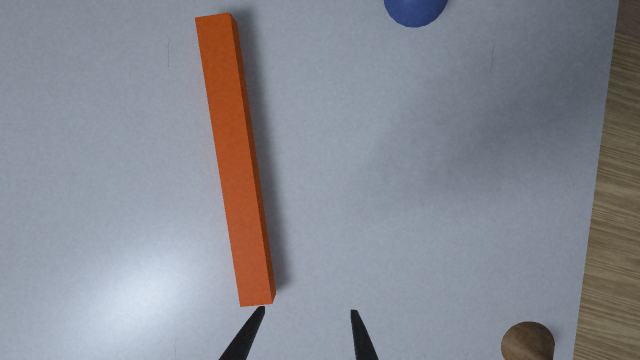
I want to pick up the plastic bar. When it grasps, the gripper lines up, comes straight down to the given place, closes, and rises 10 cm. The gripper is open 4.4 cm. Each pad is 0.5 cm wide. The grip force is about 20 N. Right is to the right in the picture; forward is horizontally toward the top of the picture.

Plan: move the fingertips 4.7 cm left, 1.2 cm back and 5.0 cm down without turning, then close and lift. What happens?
The fingers miss it, and close on air.

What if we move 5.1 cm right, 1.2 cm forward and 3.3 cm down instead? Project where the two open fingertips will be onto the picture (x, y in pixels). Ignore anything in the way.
(357, 263) and (428, 265)

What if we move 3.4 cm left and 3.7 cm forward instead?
(197, 240) and (283, 242)

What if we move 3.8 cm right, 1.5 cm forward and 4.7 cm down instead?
(336, 250) and (402, 252)
